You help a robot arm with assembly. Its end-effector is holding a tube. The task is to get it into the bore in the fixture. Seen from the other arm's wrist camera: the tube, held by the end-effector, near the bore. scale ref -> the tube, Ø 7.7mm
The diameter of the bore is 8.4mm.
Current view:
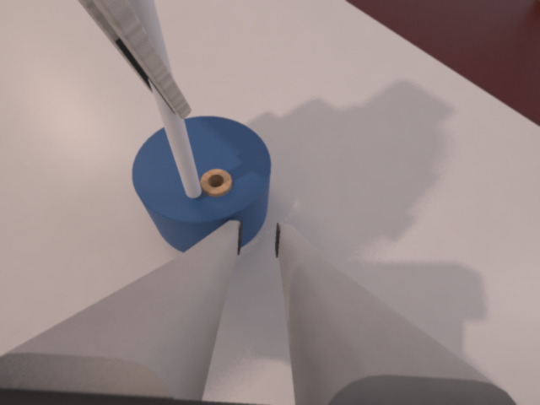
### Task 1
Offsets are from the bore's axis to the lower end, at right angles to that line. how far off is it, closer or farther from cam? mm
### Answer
closer, 4.9 mm
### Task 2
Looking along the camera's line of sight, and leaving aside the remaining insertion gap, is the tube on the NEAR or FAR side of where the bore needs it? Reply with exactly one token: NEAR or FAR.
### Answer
NEAR
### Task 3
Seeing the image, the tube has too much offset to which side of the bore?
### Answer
The left
